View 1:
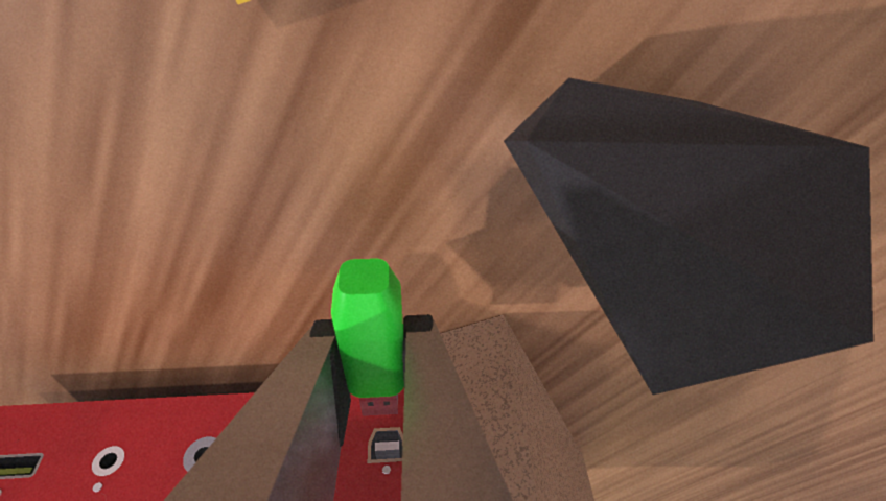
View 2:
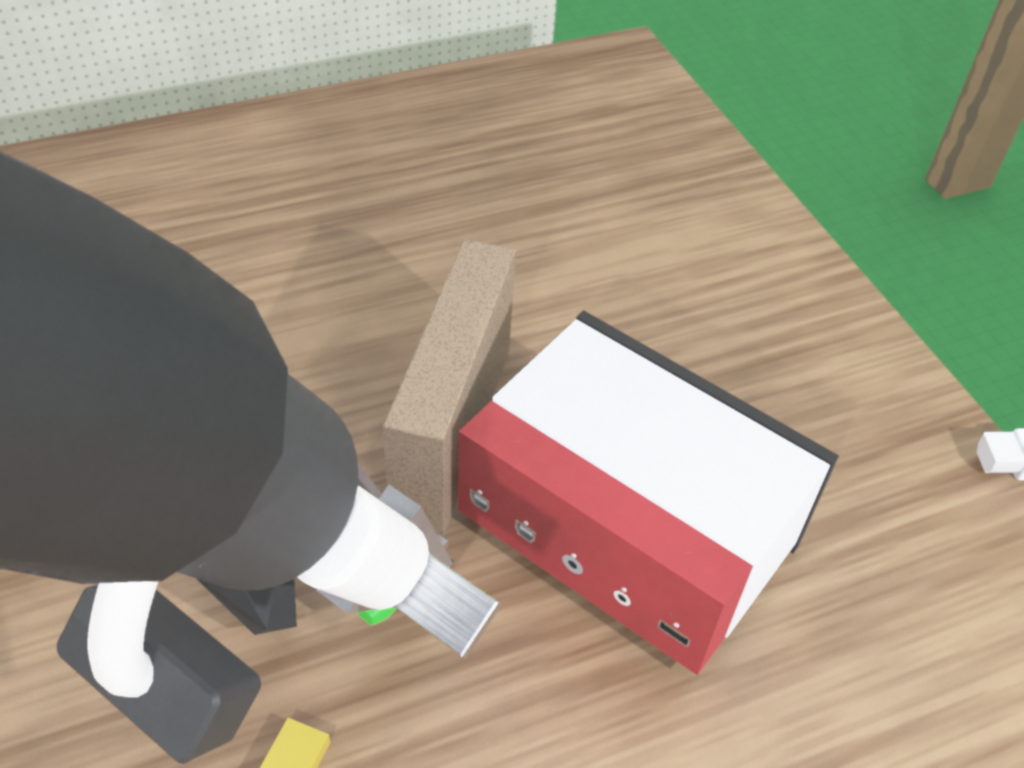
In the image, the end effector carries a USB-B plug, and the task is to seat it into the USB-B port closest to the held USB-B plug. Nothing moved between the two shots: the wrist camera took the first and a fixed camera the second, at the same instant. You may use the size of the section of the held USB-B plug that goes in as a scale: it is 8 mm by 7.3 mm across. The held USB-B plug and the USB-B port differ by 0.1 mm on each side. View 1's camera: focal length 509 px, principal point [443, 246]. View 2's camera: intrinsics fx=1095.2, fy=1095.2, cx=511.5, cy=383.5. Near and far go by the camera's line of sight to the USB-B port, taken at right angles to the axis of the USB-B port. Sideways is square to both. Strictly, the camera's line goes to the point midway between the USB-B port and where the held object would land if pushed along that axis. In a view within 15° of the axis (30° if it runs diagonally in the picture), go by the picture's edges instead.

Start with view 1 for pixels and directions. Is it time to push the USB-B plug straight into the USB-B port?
Yes. It's lined up and straight, so guide it straight in.
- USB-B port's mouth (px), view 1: [386, 444]
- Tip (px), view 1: [380, 400]
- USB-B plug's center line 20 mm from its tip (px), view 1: [374, 353]
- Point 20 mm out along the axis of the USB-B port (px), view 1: [381, 409]
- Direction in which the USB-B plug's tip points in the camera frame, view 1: [-0.02, 0.69, 0.72]
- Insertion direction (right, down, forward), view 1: [-0.02, 0.69, 0.72]
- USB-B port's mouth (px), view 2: [479, 501]
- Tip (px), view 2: [440, 539]
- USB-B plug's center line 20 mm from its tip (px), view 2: [407, 573]
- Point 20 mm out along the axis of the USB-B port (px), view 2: [447, 532]
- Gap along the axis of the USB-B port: 24.4 mm
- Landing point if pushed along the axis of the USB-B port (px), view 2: [479, 501]
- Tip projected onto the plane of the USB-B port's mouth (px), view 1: [386, 444]
